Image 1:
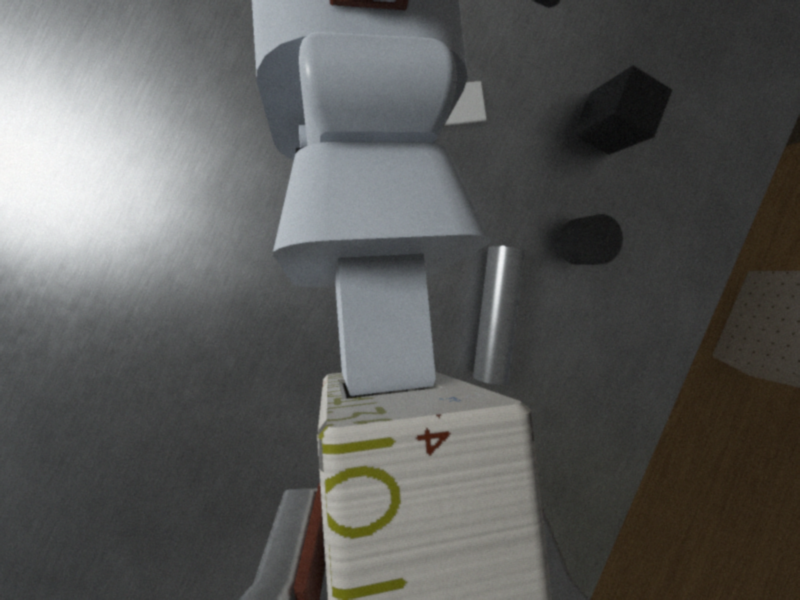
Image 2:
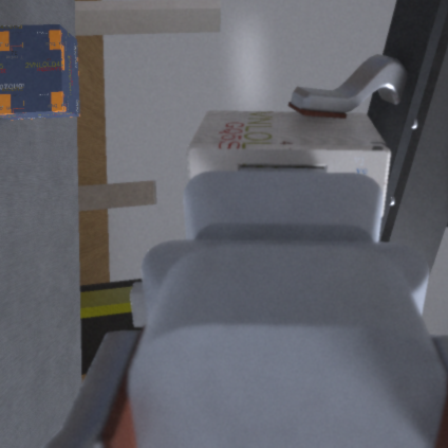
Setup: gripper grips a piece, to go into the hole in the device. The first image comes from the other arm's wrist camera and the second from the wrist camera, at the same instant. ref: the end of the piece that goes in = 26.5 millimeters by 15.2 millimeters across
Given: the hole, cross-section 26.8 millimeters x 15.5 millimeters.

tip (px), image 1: [382, 381]
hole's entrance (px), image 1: [382, 382]
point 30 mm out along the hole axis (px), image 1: [370, 238]
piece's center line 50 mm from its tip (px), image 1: [363, 146]
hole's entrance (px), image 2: [281, 188]
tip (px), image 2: [281, 188]
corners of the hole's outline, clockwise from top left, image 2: [240, 165], [324, 167], [322, 209], [240, 208]
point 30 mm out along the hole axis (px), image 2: [283, 245]
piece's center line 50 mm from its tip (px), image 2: [284, 305]
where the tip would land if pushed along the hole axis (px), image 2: [281, 188]
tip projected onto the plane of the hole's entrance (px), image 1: [382, 382]
